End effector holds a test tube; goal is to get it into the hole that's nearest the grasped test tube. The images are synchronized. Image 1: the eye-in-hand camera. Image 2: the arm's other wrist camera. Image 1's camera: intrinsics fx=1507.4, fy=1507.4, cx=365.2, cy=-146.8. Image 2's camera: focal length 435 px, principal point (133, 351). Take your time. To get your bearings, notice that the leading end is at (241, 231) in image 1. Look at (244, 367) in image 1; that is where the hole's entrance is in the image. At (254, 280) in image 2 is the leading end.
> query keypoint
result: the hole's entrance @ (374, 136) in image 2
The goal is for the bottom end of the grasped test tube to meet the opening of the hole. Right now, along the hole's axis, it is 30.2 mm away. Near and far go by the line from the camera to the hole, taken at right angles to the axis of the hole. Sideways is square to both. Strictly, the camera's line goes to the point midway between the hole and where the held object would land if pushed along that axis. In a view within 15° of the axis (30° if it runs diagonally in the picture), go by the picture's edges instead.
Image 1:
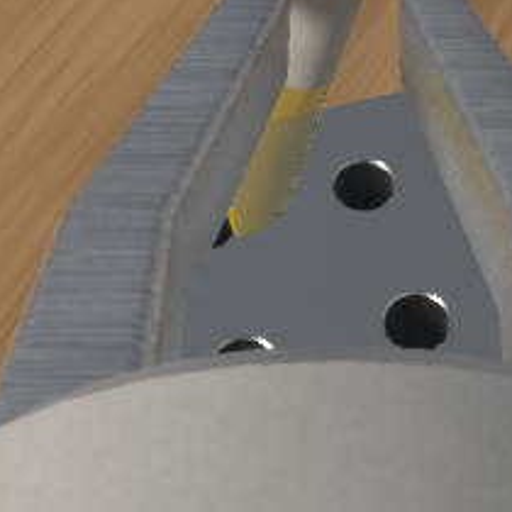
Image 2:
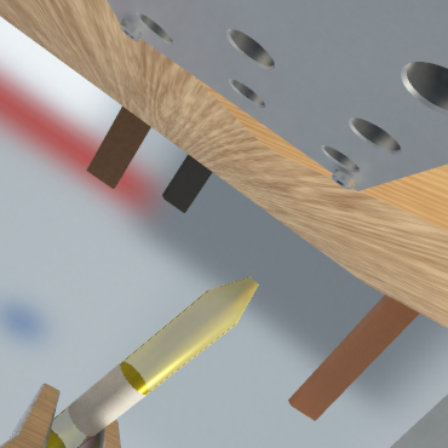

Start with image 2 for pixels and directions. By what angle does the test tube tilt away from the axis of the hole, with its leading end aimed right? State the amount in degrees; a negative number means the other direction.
14
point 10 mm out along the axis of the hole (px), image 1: (241, 326)
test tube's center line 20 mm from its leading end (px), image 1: (276, 127)
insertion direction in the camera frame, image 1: [-0.01, 0.77, 0.63]
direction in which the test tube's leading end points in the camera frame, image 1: [-0.26, 0.77, 0.59]
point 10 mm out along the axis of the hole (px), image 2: (332, 189)
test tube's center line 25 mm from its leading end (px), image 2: (157, 359)
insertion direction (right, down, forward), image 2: [0.54, -0.77, -0.34]
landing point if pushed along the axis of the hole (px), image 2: (369, 133)
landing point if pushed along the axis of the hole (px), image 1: (249, 364)
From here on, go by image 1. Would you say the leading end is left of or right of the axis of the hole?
right
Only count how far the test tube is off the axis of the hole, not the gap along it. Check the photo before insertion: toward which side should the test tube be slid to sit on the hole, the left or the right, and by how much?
The left, 0.8 mm
